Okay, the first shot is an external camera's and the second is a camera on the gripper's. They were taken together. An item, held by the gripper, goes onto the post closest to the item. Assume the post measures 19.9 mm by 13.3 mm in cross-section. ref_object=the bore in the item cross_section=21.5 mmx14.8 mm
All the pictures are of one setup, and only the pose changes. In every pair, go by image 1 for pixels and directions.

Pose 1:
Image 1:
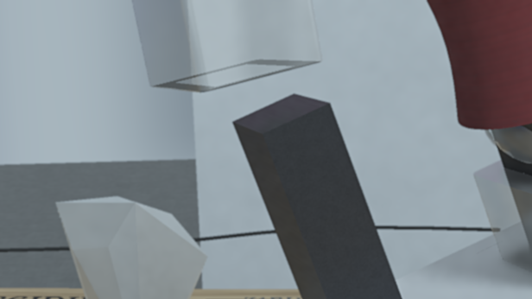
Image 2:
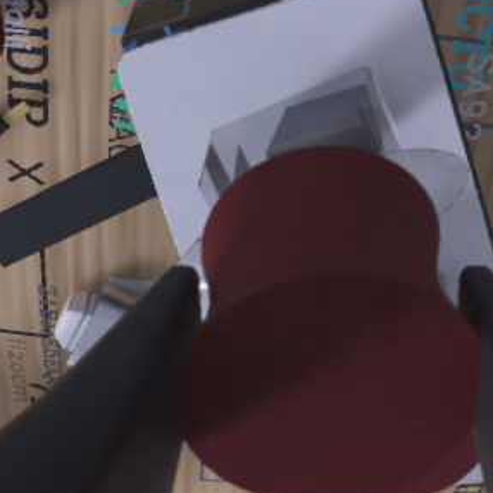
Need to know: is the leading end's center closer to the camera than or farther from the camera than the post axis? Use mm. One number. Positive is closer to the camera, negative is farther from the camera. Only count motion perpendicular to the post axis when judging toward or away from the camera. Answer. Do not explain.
1.7

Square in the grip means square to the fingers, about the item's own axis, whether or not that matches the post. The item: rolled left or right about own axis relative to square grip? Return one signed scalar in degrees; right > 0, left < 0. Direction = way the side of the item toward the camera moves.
24

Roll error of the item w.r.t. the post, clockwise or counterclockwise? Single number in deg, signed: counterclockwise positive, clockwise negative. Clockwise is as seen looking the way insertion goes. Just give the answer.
7

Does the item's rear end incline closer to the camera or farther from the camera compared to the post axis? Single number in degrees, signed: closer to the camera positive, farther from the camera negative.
-3

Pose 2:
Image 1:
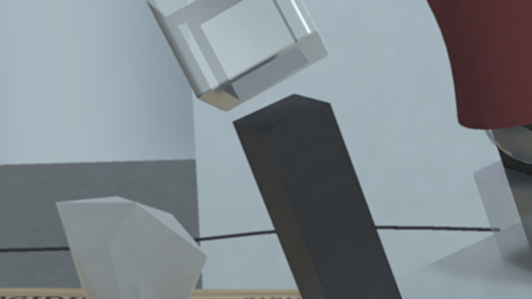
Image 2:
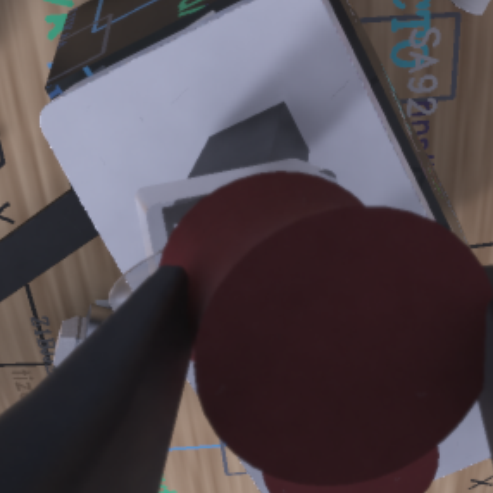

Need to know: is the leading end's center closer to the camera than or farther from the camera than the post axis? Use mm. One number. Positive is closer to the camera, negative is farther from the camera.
0.1

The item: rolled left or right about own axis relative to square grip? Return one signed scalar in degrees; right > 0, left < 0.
10

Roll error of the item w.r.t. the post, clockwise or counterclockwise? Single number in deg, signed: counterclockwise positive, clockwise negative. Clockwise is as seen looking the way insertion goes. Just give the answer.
-18

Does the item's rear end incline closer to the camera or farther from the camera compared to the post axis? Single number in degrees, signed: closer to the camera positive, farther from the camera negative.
-20

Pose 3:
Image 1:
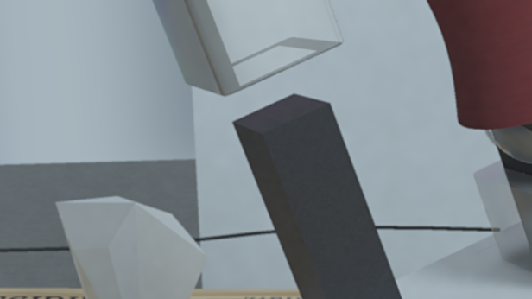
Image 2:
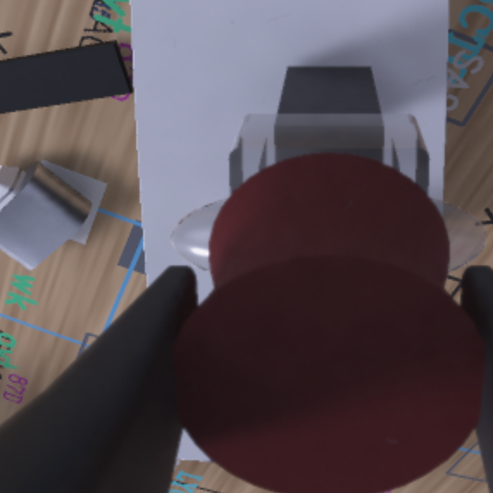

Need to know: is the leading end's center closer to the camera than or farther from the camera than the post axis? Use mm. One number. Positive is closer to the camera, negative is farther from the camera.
0.0

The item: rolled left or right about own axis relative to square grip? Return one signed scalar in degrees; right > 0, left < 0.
0

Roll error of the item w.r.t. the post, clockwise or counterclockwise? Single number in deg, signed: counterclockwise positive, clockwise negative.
0

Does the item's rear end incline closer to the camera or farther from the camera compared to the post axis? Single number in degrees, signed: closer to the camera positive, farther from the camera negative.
0
